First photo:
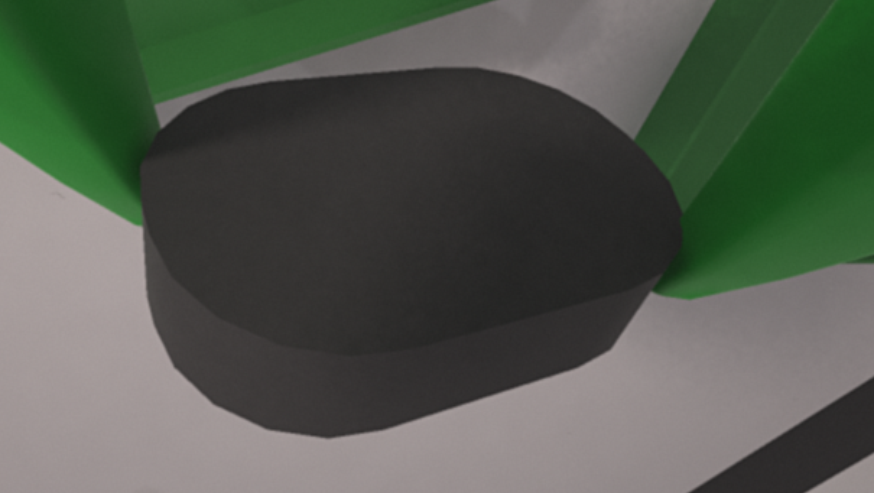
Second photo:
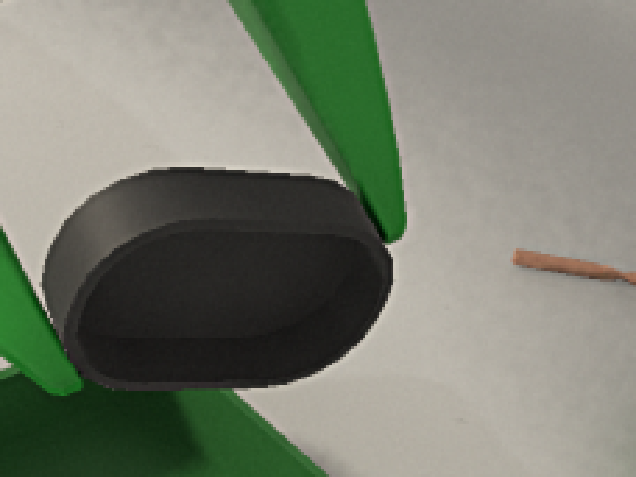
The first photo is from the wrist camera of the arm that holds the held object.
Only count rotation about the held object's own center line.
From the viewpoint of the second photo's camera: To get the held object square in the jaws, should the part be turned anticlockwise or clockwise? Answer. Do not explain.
anticlockwise
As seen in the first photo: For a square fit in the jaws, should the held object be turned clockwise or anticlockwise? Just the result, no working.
clockwise
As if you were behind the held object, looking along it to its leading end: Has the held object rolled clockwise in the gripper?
no
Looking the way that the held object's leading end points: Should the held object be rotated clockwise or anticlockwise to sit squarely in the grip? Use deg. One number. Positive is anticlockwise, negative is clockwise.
-30
